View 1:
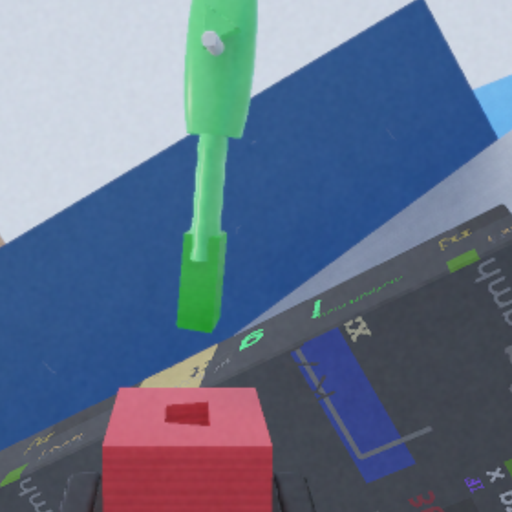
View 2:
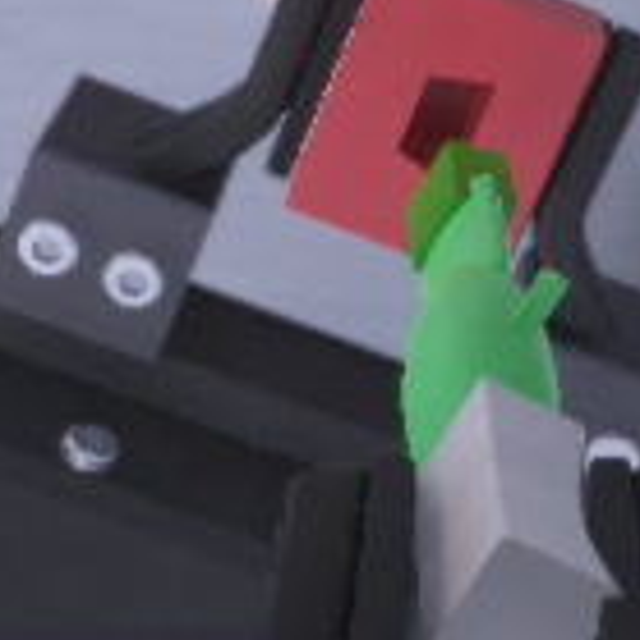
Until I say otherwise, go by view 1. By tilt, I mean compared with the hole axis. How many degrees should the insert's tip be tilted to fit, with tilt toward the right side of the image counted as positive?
4.6°
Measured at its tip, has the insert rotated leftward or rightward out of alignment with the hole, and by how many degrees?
Leftward, 4.6°
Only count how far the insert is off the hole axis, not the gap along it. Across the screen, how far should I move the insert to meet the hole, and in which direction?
1 mm to the left
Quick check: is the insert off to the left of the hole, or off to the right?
It's off to the right.
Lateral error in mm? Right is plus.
1 mm
